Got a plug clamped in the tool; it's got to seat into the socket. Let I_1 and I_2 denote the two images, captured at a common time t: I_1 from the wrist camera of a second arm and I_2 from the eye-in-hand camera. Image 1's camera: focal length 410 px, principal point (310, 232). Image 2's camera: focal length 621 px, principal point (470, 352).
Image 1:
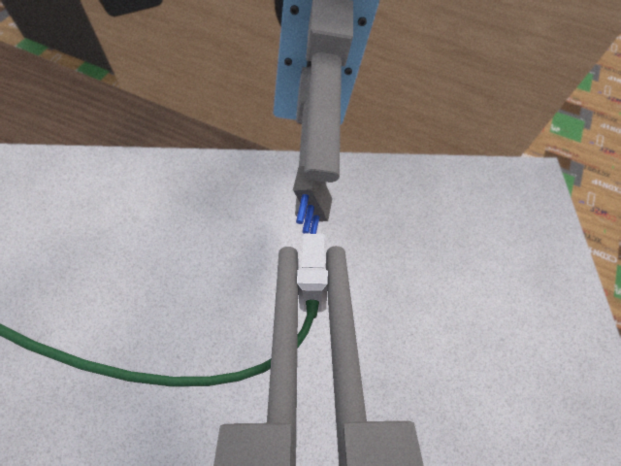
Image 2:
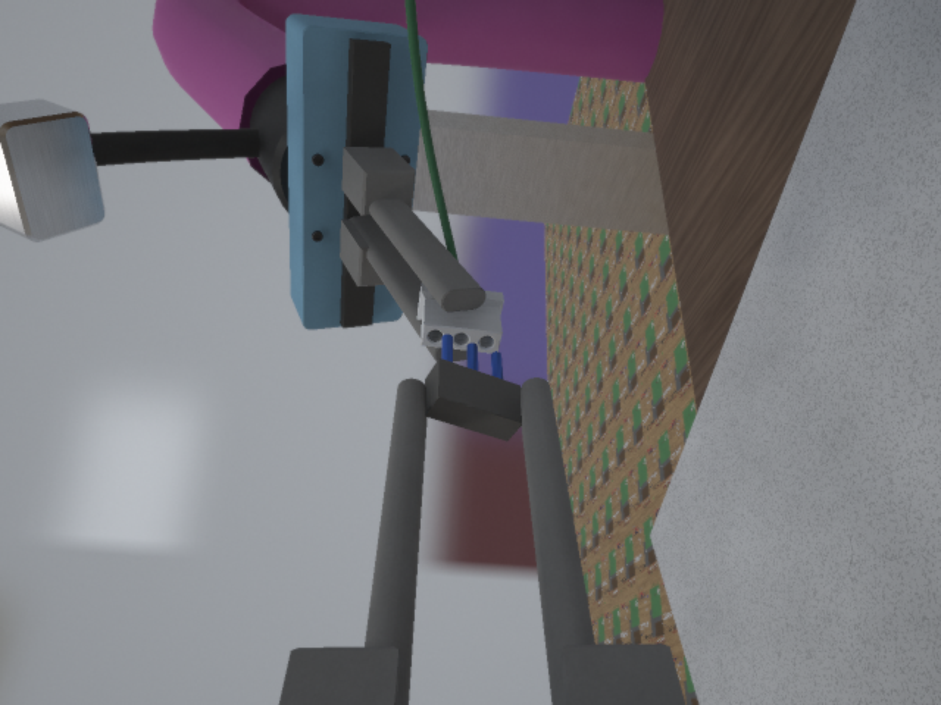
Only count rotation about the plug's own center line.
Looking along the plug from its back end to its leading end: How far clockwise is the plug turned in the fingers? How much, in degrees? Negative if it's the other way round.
27
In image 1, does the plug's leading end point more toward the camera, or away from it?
toward
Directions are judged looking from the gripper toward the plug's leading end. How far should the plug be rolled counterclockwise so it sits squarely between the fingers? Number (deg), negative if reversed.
27
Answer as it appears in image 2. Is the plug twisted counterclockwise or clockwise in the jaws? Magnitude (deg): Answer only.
clockwise, 27 degrees
